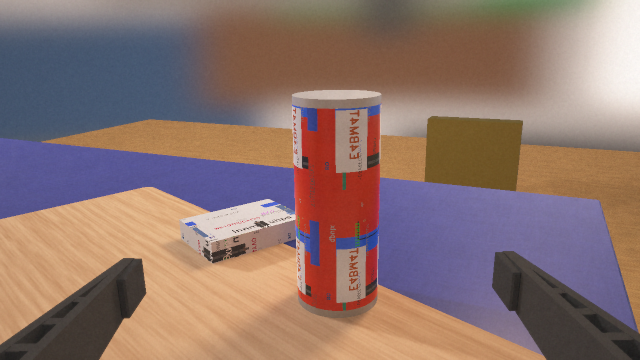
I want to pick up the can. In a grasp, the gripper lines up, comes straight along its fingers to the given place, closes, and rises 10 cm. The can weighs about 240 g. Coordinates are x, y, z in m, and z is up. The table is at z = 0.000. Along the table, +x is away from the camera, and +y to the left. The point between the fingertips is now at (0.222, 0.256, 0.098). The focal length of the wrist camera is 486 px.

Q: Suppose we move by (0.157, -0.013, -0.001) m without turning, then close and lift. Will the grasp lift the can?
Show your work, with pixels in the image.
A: Open fingertips: (255, 158) and (427, 155)
Their height above the table: 0.096 m
Way in: clear.
The fingers overlap it by 0.025 m from their tips.
Width at the pads: 0.052 m
Once gripped, the pads press on it about 5° from head-on.
Weight: about 240 g
Center of mass: (336, 201)
The pads can hold that.
Answer: Yes

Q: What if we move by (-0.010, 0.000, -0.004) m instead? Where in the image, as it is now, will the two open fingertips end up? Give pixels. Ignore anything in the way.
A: (134, 305) and (503, 298)

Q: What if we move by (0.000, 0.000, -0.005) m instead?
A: (146, 289) and (491, 283)

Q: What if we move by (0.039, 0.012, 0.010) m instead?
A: (146, 204) and (428, 199)

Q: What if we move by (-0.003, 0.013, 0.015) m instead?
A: (91, 233) and (456, 226)
